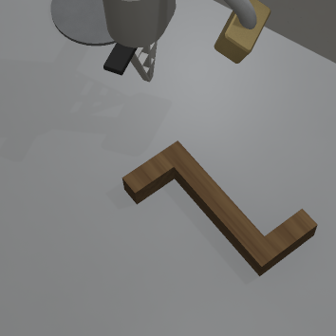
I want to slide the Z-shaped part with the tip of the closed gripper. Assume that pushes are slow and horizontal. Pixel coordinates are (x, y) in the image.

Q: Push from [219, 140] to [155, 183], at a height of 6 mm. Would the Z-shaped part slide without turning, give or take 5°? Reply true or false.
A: false
